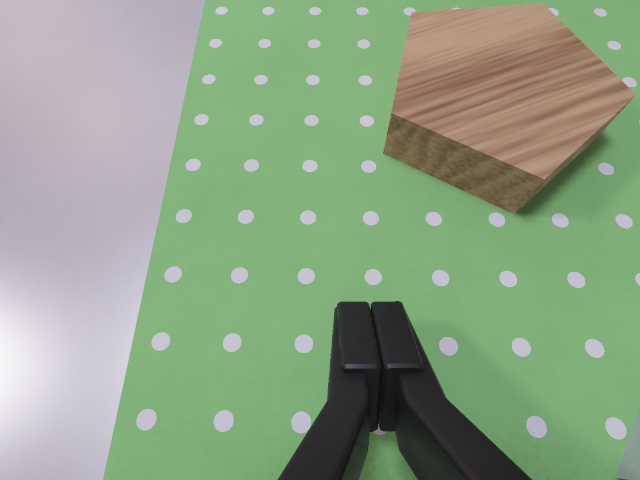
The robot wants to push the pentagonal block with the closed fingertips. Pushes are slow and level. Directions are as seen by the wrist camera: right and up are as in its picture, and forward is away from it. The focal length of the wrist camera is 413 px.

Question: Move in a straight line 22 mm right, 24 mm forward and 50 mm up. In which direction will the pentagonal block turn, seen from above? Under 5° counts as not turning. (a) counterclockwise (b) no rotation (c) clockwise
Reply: c
